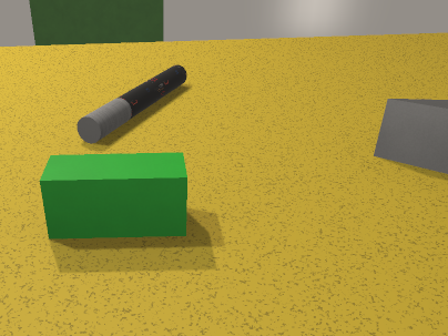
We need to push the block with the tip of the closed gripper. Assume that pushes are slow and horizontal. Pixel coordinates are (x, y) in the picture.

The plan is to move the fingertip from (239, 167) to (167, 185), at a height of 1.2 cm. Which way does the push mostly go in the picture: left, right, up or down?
left

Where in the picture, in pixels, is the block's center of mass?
(117, 194)

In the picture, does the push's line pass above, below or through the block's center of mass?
Through it

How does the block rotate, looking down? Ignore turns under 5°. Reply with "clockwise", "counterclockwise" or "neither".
neither
